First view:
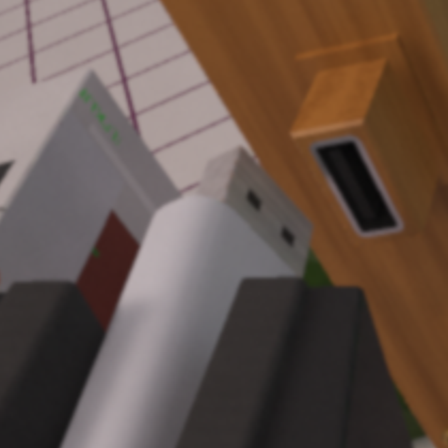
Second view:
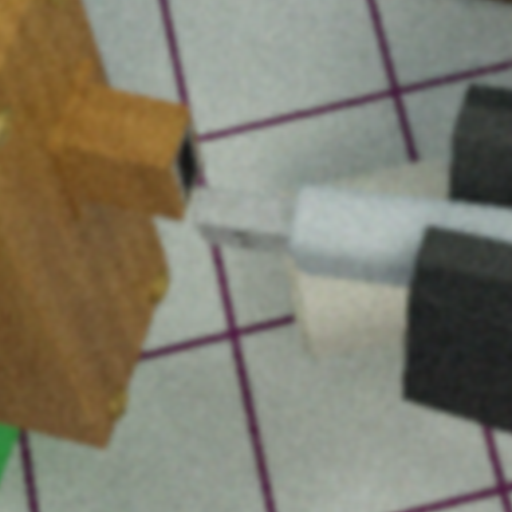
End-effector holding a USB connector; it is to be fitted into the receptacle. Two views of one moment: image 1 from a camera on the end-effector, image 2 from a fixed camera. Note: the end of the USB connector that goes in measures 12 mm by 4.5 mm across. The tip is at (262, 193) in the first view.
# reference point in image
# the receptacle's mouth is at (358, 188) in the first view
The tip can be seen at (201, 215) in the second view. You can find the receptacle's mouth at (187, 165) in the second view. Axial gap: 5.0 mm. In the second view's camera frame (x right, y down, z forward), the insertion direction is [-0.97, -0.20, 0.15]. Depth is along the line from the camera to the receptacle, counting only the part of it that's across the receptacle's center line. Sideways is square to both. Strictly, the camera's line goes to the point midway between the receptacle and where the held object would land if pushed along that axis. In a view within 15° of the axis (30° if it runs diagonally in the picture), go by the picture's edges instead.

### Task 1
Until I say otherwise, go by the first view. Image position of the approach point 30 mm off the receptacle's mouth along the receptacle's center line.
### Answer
(288, 384)

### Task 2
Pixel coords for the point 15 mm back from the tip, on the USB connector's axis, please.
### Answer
(236, 286)

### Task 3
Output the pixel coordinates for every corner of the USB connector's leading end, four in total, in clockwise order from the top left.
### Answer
(206, 159), (241, 143), (315, 225), (282, 239)

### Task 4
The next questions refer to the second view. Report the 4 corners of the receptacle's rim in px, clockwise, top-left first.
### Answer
(187, 127), (198, 169), (187, 202), (174, 161)

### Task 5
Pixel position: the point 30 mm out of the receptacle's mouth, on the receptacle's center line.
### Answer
(418, 220)

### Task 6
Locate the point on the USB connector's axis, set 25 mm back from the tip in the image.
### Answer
(405, 243)

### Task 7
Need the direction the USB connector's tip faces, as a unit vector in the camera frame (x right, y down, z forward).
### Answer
[-0.99, -0.12, 0.08]

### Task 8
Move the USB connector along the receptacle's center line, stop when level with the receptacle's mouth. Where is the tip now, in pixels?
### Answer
(162, 205)

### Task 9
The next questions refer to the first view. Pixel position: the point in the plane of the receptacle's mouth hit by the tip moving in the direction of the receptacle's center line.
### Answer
(275, 166)

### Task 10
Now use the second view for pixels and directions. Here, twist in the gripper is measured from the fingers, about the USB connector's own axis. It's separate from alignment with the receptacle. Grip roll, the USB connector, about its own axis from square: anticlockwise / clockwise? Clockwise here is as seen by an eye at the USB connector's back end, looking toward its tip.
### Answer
Anticlockwise

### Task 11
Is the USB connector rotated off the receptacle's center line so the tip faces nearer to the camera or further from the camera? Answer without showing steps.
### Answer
Nearer

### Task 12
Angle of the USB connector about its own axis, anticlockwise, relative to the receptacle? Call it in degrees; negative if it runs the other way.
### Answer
10.6

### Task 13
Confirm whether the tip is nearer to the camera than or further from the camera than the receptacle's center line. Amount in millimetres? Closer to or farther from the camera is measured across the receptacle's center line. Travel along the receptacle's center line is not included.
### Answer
Nearer, 7.3 mm

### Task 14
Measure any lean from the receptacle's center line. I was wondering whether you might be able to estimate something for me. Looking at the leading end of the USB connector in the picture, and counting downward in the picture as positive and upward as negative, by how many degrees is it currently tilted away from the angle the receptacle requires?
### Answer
+5.5°

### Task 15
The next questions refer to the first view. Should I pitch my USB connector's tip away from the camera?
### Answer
No.
